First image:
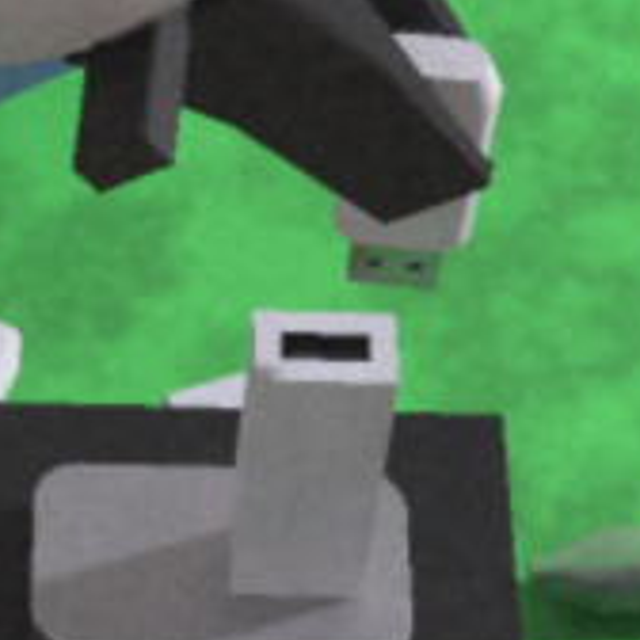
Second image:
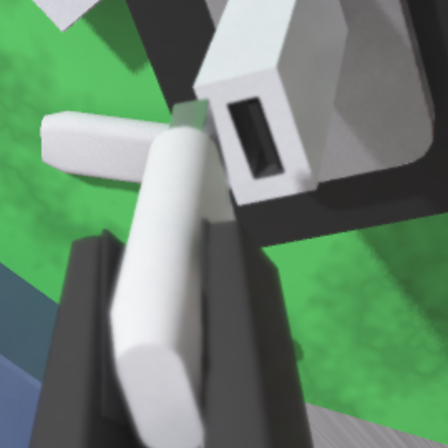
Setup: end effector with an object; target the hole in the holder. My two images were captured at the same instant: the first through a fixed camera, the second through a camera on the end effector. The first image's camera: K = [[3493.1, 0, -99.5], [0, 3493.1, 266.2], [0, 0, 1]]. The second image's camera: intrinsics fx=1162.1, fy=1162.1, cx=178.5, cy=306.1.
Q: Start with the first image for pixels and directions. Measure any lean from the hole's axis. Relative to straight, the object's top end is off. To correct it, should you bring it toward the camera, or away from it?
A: away
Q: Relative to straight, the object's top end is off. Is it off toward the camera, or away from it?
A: toward
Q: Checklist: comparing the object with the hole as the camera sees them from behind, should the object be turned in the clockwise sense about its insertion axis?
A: No
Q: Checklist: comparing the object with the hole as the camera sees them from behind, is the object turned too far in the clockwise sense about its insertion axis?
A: Yes
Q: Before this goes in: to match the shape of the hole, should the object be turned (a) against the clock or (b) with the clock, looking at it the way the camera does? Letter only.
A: a
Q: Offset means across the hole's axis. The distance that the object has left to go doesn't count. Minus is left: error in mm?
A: 6.9 mm
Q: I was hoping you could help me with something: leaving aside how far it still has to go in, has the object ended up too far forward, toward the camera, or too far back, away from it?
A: back
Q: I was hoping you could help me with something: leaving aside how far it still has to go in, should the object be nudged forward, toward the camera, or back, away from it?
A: forward
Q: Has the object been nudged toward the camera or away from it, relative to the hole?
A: Away from it
